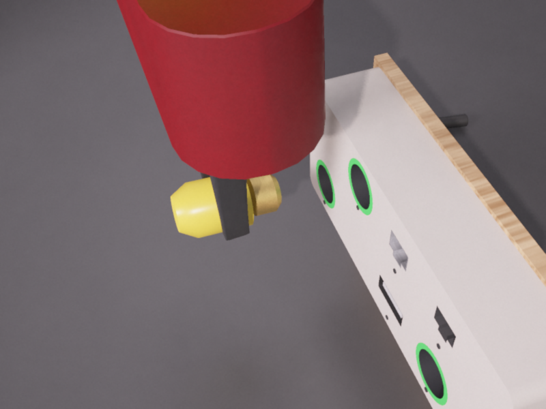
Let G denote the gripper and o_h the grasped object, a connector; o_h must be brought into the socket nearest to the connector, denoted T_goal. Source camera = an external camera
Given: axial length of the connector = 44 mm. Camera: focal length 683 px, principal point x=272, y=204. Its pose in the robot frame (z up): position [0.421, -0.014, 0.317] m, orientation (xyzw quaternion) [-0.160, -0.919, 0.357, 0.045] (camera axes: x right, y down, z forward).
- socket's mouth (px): x=325, y=184

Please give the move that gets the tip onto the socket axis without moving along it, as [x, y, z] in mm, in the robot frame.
[0.0, 1.1, -3.1]
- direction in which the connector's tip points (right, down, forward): [0.95, -0.23, 0.22]

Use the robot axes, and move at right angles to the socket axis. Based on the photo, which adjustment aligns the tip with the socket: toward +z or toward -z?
-z

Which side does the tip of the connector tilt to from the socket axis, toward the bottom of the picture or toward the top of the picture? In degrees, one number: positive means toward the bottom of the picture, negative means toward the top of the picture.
2
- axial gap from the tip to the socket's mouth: 22 mm

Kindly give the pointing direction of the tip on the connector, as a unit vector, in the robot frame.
[-1.00, 0.01, -0.04]
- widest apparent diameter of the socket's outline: 40 px
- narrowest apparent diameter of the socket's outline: 11 px
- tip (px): x=277, y=190
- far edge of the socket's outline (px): x=320, y=185

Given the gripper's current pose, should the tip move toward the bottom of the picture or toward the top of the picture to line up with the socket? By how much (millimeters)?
down, 3 mm

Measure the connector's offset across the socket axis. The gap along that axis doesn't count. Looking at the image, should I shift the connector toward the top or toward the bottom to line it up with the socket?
Shift it toward the bottom of the image.
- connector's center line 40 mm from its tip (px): x=185, y=211

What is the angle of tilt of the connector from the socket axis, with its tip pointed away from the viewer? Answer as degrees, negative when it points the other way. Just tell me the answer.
1
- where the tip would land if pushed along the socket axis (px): x=324, y=177
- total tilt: 2°
